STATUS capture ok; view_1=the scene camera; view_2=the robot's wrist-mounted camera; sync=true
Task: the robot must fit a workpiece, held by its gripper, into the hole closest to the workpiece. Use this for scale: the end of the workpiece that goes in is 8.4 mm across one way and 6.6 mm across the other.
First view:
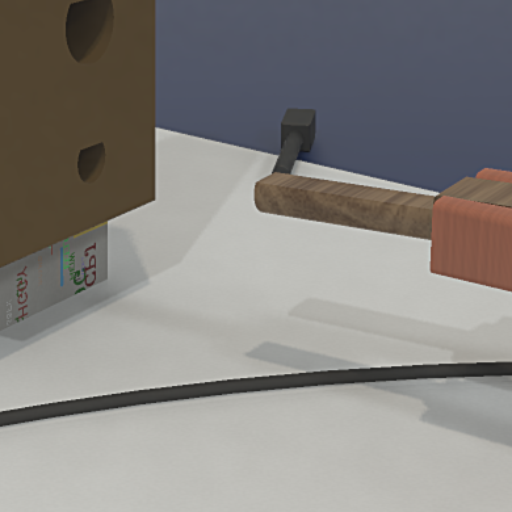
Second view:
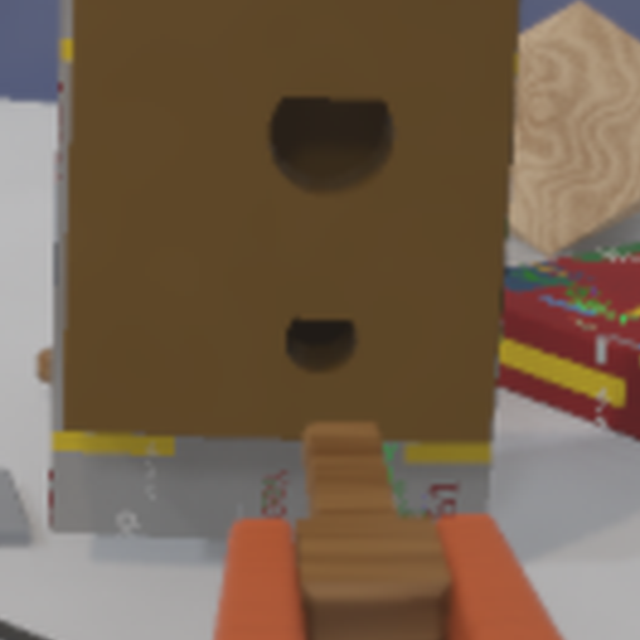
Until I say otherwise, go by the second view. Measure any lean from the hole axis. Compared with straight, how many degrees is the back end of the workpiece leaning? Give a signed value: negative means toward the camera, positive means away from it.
-2°
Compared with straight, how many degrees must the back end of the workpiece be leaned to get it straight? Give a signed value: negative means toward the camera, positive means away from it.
+2°
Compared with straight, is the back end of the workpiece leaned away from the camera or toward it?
Toward the camera
